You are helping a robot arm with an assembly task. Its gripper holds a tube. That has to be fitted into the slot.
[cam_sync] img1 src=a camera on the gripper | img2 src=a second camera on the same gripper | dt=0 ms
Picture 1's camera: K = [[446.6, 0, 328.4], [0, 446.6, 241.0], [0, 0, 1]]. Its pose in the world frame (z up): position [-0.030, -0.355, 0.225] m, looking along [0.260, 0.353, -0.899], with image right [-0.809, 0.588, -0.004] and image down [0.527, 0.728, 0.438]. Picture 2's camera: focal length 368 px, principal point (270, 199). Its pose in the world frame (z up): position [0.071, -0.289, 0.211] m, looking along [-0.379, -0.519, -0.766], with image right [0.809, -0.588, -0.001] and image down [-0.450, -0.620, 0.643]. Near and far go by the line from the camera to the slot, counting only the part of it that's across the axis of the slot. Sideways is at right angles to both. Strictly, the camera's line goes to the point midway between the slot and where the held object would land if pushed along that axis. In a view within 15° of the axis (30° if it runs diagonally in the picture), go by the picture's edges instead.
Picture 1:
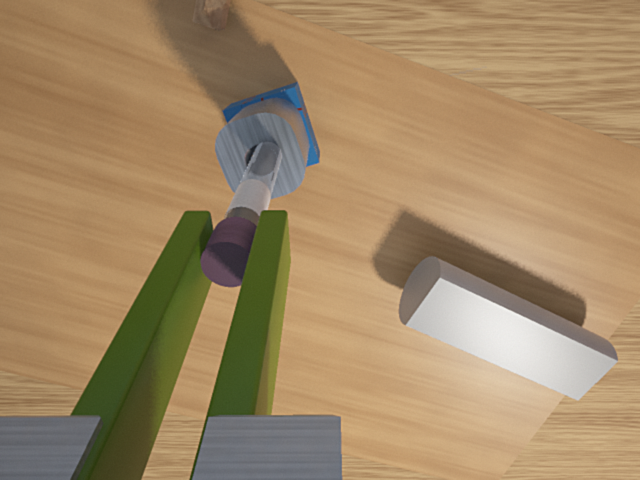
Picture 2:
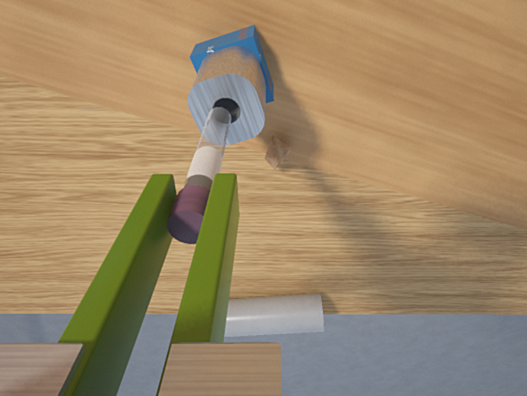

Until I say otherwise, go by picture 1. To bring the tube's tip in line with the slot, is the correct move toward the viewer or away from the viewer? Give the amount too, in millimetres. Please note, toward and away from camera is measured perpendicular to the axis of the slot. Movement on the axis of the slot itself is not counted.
3.6 mm away
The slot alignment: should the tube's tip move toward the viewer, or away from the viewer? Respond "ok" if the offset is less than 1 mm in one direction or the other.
away
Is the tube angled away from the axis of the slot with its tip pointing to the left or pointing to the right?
left
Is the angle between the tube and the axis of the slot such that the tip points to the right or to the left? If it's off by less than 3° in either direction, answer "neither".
neither
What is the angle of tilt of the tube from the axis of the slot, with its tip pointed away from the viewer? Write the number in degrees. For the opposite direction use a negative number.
-3.6
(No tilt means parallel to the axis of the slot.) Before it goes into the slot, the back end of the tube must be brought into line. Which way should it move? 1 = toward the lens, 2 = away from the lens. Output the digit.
1
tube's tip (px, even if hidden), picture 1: (268, 154)
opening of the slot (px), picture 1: (261, 160)
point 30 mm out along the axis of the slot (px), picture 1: (246, 189)
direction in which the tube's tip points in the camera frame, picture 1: [0.00, -0.50, 0.87]
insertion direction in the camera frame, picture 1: [0.00, -0.44, 0.90]
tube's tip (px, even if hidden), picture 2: (219, 117)
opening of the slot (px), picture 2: (226, 111)
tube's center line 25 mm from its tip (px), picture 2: (212, 145)
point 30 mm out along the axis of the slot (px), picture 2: (218, 150)
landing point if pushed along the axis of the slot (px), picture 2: (220, 116)
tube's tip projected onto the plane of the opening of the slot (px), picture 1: (268, 153)
